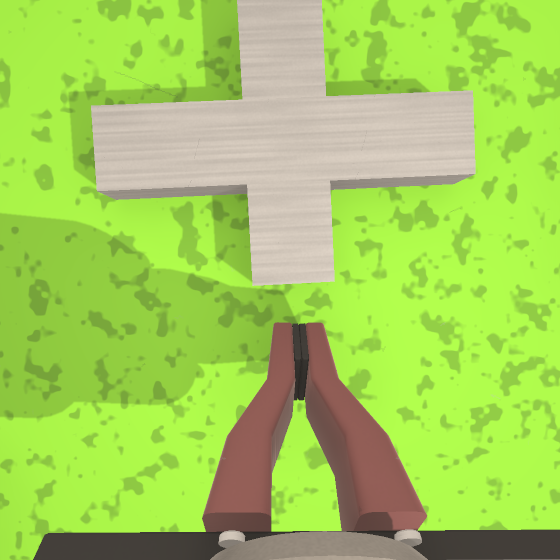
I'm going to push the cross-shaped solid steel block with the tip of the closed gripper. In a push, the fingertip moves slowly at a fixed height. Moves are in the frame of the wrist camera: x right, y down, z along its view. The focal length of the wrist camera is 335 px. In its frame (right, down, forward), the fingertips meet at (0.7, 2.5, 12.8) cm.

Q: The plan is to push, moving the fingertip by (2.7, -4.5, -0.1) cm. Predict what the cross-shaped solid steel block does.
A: It slides, and turns counterclockwise by about 25° (seen from above).

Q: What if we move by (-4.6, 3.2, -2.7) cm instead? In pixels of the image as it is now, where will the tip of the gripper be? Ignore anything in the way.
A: (147, 467)

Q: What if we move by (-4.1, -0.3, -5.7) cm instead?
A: (117, 384)
